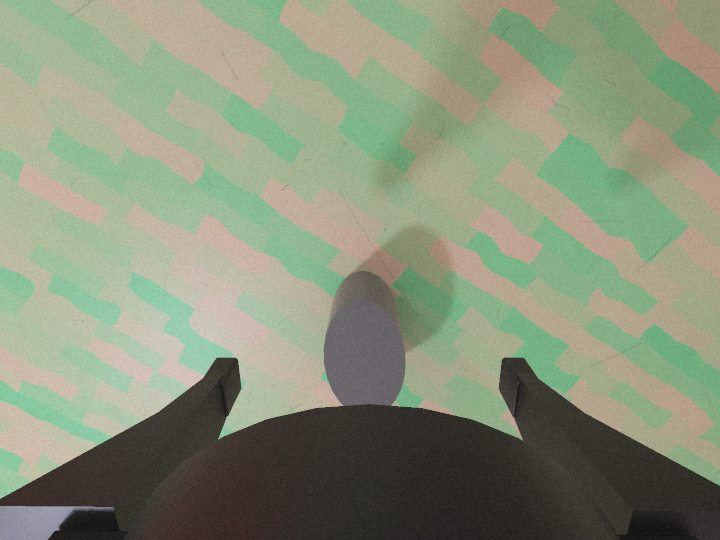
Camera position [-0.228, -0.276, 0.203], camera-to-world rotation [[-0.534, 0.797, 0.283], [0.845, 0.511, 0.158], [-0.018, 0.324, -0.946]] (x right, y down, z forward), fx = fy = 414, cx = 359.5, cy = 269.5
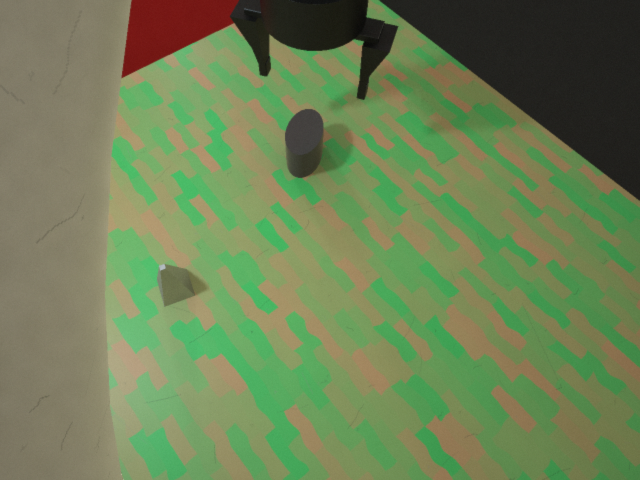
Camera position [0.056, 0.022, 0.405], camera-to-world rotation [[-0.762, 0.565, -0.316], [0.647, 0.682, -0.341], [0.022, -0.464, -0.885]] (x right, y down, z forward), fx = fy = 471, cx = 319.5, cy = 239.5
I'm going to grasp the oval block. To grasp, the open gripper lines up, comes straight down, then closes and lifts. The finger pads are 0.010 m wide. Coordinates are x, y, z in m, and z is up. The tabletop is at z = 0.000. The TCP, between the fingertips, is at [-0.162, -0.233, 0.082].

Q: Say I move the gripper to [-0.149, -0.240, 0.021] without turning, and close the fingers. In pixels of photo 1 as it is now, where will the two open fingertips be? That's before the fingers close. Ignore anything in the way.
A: [252, 316] and [432, 316]

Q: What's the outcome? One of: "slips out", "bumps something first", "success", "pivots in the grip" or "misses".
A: success

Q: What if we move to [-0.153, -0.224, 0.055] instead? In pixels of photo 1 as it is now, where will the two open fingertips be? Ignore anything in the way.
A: [268, 363] and [482, 363]

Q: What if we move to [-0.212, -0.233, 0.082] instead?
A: [314, 254] and [604, 252]

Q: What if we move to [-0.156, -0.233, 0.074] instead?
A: [239, 373] and [481, 373]

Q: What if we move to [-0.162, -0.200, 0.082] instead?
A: [325, 418] and [576, 419]

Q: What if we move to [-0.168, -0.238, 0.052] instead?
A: [258, 316] and [476, 315]

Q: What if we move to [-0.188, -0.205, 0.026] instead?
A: [357, 293] and [548, 292]

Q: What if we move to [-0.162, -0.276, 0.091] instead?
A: [104, 323] and [394, 323]
